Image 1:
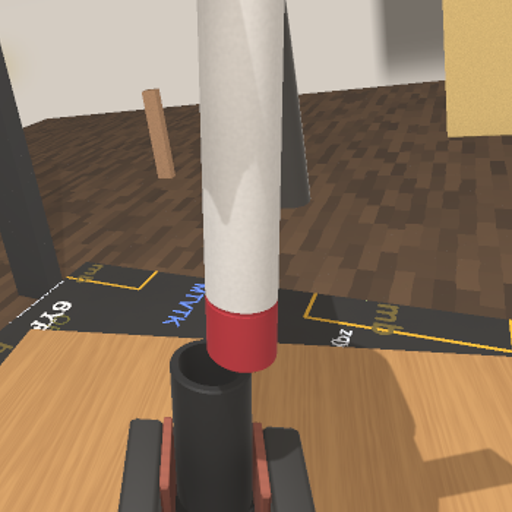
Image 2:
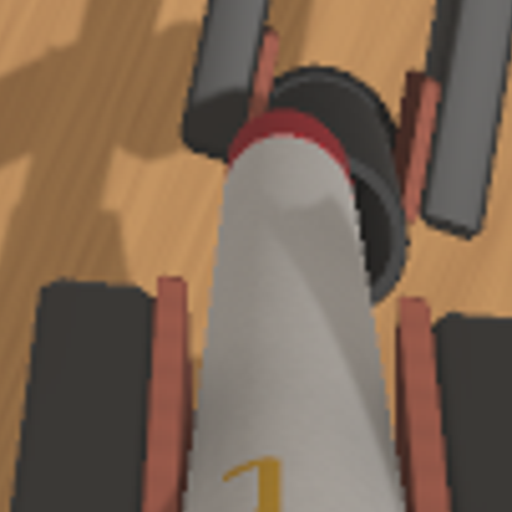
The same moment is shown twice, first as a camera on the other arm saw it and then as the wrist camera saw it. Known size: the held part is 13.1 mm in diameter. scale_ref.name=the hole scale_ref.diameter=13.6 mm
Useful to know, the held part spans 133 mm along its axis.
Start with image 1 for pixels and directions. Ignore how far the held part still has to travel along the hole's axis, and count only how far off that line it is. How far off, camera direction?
6.3 mm too close to the camera.

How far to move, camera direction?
6.3 mm away from the camera.

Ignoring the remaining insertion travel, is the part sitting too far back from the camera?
No.

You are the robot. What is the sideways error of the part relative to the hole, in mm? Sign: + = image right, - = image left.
+6.3 mm

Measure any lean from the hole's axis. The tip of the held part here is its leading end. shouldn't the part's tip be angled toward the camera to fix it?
yes

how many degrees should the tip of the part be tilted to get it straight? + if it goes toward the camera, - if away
+2°
